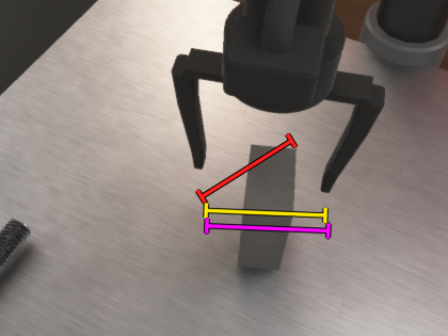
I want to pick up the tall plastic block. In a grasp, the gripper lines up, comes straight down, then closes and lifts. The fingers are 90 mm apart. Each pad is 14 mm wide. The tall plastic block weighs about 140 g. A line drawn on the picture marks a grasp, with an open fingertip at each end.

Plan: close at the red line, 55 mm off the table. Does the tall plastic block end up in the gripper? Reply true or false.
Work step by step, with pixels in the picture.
Open fingertips: (201, 196) and (291, 140)
Way in: clear.
The fingers overlap it by 25 mm from their tips.
They meet a corner or a slope.
That's too steep for friction to hold.
Answer: false
